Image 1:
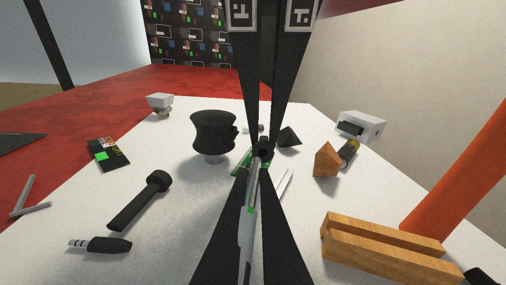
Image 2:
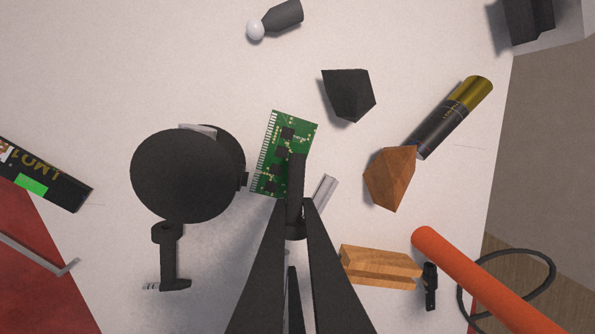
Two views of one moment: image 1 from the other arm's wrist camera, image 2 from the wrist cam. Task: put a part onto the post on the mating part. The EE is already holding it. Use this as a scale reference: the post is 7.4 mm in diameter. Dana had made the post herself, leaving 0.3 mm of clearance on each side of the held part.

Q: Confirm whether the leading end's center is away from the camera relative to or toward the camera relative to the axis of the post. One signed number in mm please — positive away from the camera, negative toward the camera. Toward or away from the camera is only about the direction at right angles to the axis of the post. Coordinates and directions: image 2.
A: -0.5
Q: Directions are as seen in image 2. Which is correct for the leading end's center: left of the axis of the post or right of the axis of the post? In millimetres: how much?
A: 4.1 mm right
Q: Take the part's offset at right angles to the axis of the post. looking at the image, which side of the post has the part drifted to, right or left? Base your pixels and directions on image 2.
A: right
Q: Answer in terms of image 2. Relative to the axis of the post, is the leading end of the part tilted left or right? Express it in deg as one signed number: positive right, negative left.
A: 2
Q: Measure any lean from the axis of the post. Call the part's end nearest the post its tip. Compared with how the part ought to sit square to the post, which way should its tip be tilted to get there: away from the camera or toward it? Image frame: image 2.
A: Away from the camera
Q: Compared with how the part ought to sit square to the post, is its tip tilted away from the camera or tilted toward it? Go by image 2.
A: Toward it
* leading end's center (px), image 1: (262, 152)
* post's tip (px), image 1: (256, 160)
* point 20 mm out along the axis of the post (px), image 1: (258, 149)
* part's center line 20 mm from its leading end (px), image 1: (263, 145)
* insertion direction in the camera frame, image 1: [-0.11, 0.41, -0.91]
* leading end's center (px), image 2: (292, 234)
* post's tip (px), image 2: (284, 251)
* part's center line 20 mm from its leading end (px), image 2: (294, 201)
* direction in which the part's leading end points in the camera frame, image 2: [-0.06, 1.00, 0.05]
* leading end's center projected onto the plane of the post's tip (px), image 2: (290, 253)
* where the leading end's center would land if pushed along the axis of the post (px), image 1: (261, 160)
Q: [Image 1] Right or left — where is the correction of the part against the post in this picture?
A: Left
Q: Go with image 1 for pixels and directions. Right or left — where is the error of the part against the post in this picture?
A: Right
